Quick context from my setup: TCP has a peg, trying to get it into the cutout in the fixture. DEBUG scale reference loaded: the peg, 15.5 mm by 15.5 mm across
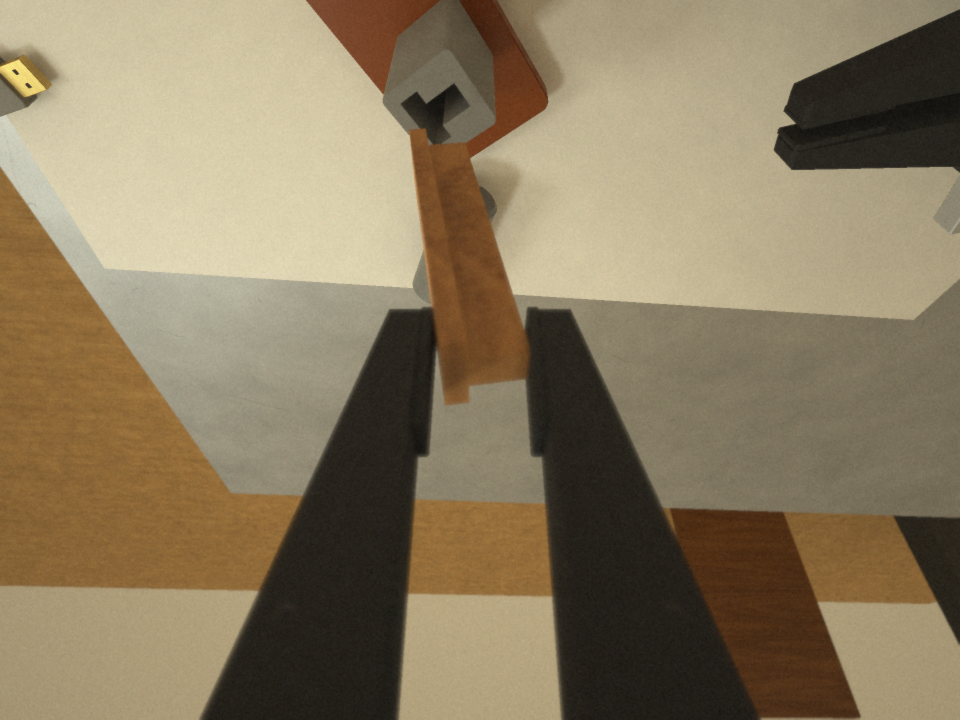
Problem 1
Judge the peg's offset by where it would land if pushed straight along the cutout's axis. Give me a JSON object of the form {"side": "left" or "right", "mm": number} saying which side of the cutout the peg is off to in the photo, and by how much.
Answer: {"side": "right", "mm": 0.8}

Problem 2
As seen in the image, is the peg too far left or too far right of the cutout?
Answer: Too far right

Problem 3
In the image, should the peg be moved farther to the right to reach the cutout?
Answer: No

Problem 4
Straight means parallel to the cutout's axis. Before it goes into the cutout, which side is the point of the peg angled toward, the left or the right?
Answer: It's angled toward the left.

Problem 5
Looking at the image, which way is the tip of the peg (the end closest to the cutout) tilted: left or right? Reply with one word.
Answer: left

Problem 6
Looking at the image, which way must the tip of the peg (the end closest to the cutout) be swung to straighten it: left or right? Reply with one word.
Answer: right

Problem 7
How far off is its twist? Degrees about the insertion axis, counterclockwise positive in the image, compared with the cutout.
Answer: -35

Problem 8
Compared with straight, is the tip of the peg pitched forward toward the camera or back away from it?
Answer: The tip is pitched back away from the camera.

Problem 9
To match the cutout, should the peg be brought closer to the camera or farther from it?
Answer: Closer

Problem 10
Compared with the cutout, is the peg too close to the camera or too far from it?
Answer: Too far

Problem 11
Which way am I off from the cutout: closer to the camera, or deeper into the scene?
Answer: Deeper into the scene.
